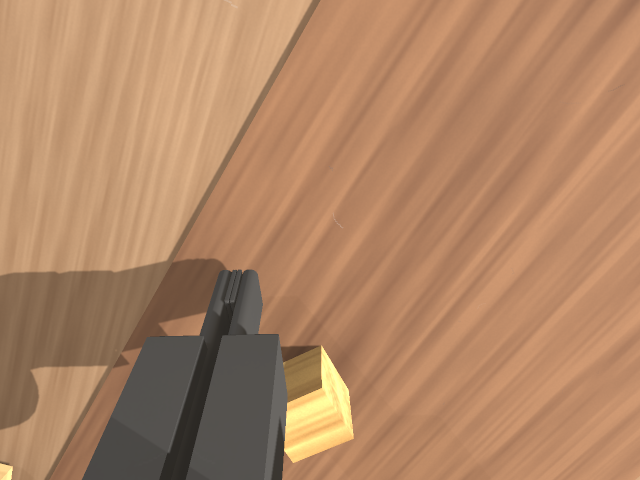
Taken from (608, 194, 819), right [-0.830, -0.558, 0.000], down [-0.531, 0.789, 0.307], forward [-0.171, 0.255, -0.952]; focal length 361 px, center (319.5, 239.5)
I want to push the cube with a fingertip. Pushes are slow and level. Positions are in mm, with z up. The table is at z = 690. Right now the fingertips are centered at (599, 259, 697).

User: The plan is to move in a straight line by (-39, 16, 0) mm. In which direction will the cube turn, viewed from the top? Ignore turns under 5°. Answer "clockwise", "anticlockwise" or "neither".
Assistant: clockwise
